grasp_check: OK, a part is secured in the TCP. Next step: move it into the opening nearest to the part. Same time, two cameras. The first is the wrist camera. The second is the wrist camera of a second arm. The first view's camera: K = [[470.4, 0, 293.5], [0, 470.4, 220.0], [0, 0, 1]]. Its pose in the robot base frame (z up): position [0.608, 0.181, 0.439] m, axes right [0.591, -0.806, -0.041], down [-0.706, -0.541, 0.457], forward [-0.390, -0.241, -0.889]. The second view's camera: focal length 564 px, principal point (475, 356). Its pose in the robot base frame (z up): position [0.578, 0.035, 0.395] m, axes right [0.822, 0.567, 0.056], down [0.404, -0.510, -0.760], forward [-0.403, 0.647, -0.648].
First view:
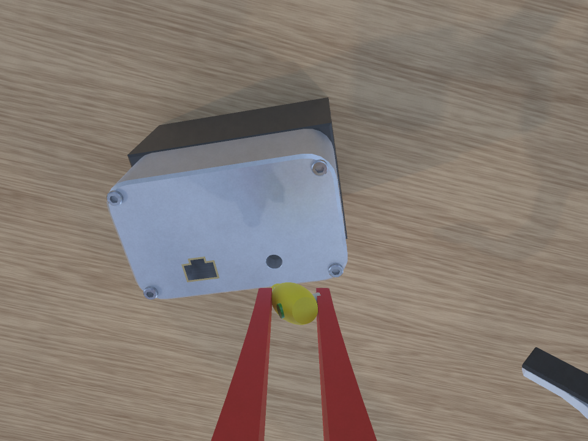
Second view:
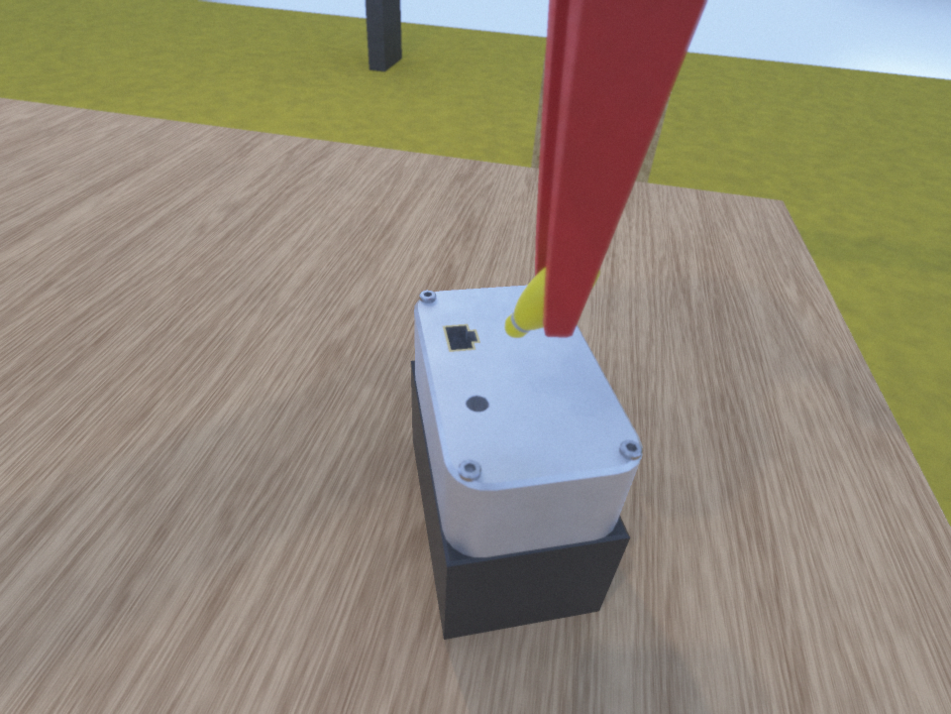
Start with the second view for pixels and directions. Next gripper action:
Tilt the part's tail end 27 deg left and 18 deg away from the camera, pivoting on its tip. Shift the part 7 mm left and 2 mm away from the camera. Then guide it straight in.
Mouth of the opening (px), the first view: (274, 262)
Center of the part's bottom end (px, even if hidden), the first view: (276, 291)
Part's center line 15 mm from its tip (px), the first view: (289, 300)
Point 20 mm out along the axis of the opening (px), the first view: (269, 291)
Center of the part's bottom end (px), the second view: (512, 329)
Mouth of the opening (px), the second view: (477, 403)
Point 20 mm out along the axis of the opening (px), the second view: (482, 349)
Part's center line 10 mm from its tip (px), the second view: (534, 310)
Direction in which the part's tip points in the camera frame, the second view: [-0.47, 0.42, 0.78]
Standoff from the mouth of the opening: 29 mm
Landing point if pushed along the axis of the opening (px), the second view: (502, 412)
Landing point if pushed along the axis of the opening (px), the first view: (282, 247)

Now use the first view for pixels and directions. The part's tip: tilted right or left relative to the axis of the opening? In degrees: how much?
16 deg left

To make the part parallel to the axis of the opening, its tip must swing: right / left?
Right
